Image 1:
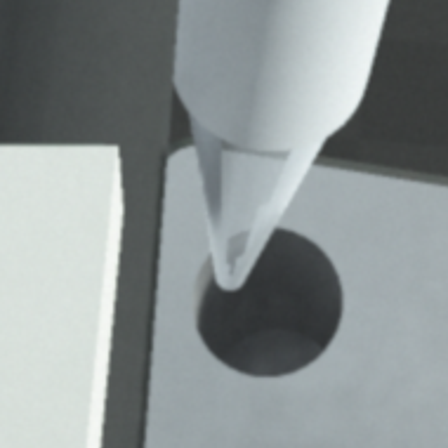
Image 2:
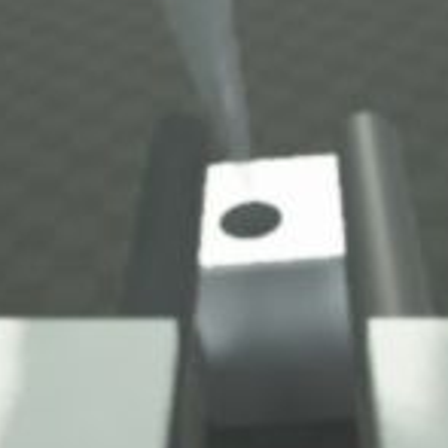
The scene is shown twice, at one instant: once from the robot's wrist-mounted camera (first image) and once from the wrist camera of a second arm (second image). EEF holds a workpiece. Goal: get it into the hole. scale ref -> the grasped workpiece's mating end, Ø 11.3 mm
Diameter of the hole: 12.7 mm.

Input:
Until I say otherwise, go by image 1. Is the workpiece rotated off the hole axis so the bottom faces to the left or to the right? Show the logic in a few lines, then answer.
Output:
Bottom at x=230, y=276
30 mm back along its center line: x=258, y=118
If it were straight, that would be at x=213, y=167
The difference has a component of 44.5 px to the right
At about 14.59 px/mm, that's 44.5 / 14.59 = 3.1 mm
Its back end leans asin(3.1 / 30) = 6° that way, so its bottom points to the left
=> left
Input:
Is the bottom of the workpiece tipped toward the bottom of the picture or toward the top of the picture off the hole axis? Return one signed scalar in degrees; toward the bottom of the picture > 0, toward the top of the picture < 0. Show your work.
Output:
Bottom at x=230, y=276
30 mm back along its center line: x=258, y=118
If it were straight, that would be at x=213, y=167
The difference has a component of 50.5 px toward the top of the picture
At about 14.09 px/mm, that's 50.5 / 14.09 = 3.6 mm
Its back end leans asin(3.6 / 30) = 7° that way, so its bottom points toward the bottom of the picture
=> +7
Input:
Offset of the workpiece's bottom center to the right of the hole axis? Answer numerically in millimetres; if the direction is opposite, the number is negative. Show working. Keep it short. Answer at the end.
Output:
Bottom at x=230, y=276, hole at x=267, y=301
Gap along the axis ≈ 9.2 mm
Pushed straight in, it lands at x=234, y=303
Its miss has a component of 33.4 px to the left
Scale that way ≈ 11.98 px/mm
Offset = 33.4 / 11.98 = 2.8 mm
=> -2.8
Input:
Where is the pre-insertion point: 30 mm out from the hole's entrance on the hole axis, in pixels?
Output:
x=257, y=201
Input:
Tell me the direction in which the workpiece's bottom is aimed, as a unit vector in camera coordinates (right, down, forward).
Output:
[-0.10, 0.54, 0.84]
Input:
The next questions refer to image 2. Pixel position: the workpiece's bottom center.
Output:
x=249, y=187
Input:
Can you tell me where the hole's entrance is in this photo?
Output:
x=250, y=219
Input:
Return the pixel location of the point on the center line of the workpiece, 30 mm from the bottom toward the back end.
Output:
x=203, y=27
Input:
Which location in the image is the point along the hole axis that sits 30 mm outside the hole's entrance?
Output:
x=231, y=74
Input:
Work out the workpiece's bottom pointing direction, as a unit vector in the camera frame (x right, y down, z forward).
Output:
[0.22, 0.83, 0.51]
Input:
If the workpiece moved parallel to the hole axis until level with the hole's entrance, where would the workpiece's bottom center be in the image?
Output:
x=254, y=229
